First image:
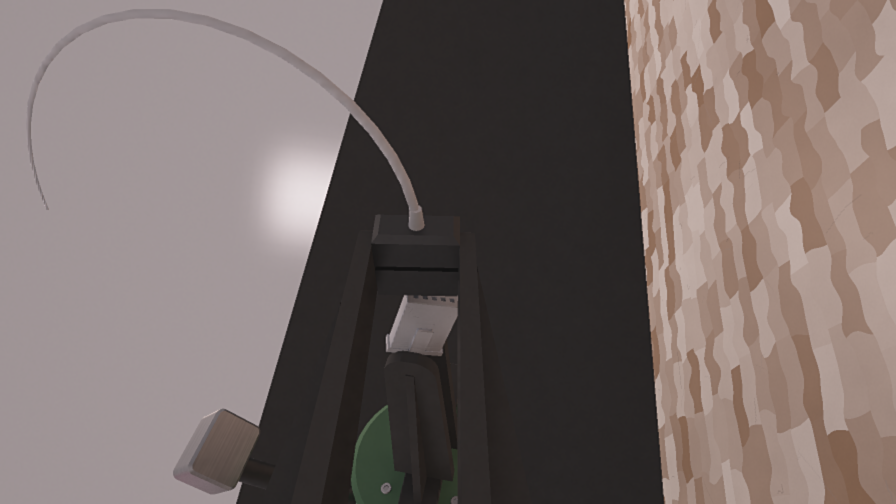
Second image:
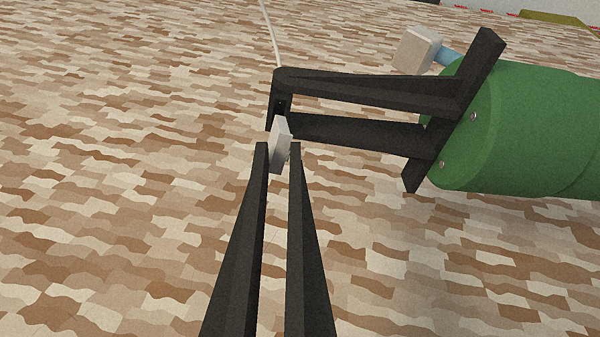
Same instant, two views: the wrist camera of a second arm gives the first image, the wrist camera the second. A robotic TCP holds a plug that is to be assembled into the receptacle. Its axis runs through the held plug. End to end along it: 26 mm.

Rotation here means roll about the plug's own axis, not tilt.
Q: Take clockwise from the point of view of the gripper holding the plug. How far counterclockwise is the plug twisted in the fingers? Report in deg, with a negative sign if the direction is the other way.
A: -17

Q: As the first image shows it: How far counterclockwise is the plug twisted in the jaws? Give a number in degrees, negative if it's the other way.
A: 17

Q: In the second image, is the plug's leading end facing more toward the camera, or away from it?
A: Away
